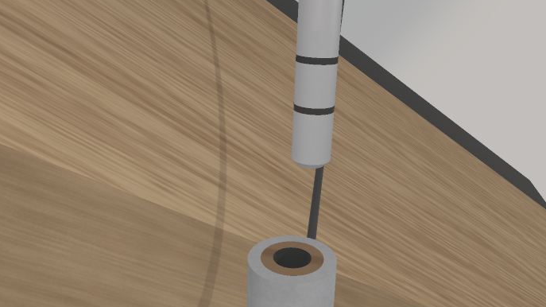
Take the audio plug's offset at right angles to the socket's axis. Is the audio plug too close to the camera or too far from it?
Too close
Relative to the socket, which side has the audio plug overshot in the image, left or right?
Right
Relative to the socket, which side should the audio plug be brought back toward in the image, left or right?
Left
